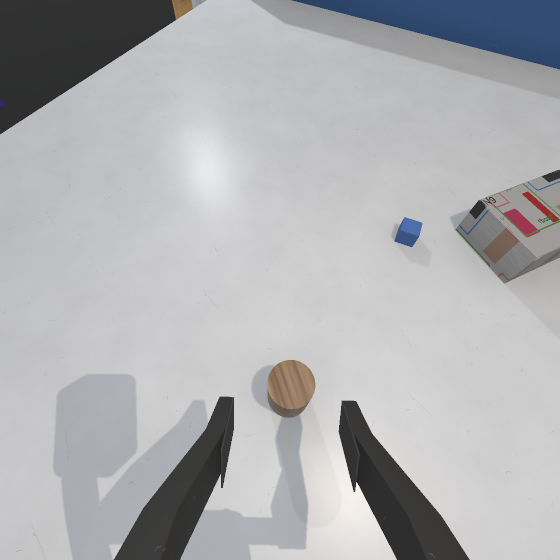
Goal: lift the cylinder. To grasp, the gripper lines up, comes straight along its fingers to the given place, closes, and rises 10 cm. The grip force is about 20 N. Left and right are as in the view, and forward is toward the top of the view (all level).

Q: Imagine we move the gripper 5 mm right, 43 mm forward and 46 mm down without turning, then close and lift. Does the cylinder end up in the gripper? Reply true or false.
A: true

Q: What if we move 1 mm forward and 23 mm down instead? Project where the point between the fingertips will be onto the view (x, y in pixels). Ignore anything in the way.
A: [285, 417]

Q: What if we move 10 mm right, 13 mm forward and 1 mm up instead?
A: [304, 389]

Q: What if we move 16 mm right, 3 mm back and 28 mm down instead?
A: [310, 425]

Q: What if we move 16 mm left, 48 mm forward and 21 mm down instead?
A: [261, 343]

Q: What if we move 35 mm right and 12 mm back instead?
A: [351, 437]

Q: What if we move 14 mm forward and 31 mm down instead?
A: [284, 398]

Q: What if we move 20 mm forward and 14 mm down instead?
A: [285, 383]

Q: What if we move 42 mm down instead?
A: [284, 423]
